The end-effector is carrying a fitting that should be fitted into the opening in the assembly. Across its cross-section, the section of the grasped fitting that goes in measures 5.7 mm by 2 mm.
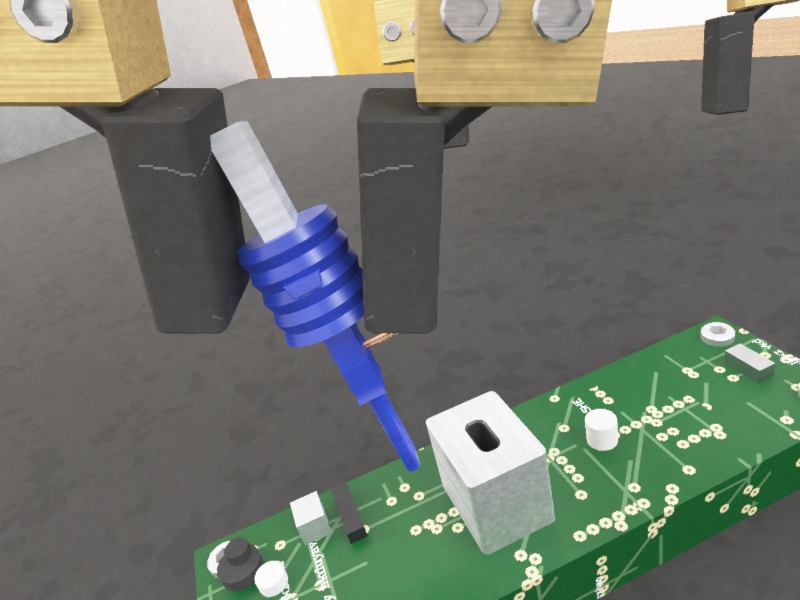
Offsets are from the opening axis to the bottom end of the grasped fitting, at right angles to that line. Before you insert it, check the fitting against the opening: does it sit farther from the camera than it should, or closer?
Closer

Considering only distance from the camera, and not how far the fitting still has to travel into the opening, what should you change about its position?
Move it farther from the camera

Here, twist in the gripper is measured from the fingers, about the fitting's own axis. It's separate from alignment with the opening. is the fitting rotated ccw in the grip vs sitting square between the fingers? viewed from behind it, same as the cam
yes

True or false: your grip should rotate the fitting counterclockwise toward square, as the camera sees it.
False

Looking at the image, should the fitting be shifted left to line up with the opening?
No

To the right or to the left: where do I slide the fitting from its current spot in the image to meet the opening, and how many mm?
To the right, 11 mm

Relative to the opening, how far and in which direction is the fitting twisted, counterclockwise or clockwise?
It's twisted 9° clockwise.

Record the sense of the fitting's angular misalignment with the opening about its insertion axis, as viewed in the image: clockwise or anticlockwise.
clockwise

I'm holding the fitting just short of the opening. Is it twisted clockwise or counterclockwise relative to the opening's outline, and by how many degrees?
Clockwise, 9 degrees.

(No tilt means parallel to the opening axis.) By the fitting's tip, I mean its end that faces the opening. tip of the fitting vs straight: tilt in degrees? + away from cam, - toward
-10°

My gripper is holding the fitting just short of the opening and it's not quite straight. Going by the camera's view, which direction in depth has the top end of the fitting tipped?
Away from the camera

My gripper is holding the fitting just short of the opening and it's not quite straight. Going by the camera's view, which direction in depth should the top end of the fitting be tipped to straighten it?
Toward the camera

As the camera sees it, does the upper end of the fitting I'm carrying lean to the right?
No

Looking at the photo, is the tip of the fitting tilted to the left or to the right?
To the right.
